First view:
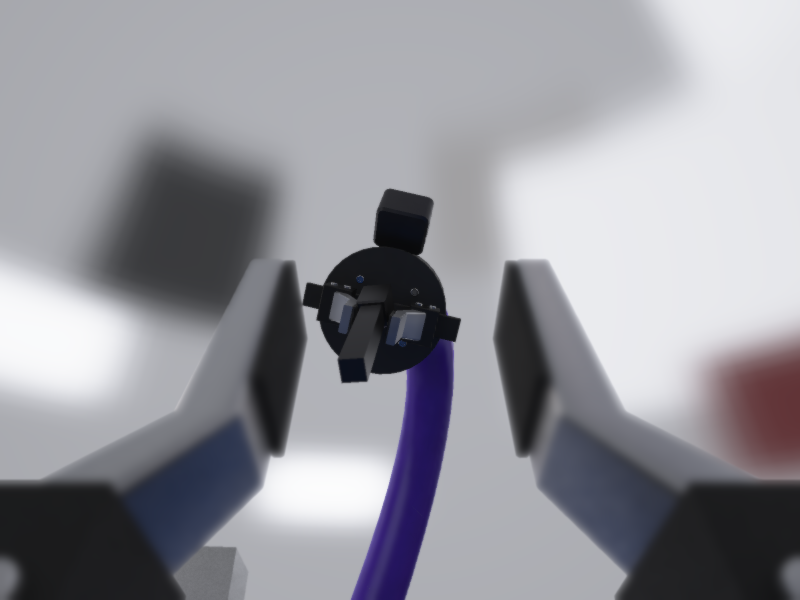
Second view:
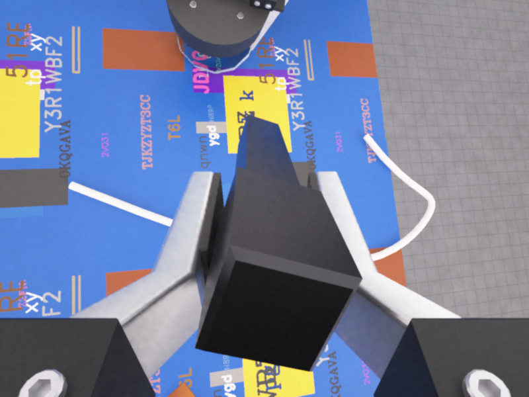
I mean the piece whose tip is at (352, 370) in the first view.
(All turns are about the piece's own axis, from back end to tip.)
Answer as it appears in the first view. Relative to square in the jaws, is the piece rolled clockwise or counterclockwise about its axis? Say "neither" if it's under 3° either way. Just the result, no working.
counterclockwise
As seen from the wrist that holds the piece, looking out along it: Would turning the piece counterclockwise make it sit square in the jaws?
yes
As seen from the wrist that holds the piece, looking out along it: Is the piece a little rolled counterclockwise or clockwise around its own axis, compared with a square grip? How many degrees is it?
18.3° clockwise
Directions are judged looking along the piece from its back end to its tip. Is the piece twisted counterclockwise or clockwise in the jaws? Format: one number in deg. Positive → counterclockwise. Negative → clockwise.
-18.3
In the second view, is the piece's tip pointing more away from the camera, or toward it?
away
